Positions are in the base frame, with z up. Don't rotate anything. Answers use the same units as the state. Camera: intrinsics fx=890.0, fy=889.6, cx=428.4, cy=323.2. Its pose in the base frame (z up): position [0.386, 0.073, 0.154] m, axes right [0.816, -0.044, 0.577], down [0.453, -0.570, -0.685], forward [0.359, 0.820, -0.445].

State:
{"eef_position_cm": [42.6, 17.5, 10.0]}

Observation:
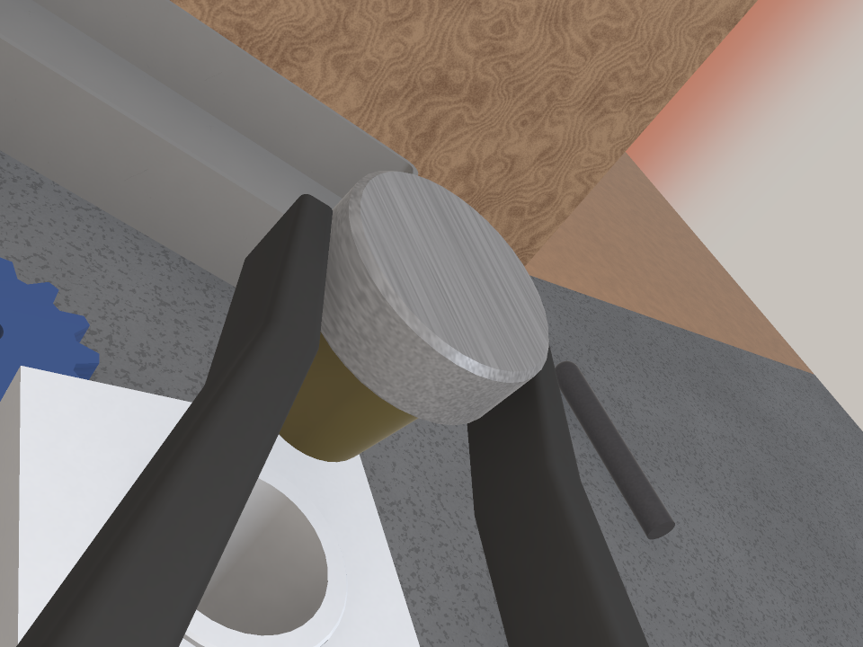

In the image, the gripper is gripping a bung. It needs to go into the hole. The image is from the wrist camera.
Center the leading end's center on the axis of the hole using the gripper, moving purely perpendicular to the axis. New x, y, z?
[42.2, 15.1, 10.0]

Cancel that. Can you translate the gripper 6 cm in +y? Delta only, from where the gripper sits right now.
[0.0, 6.0, 0.0]
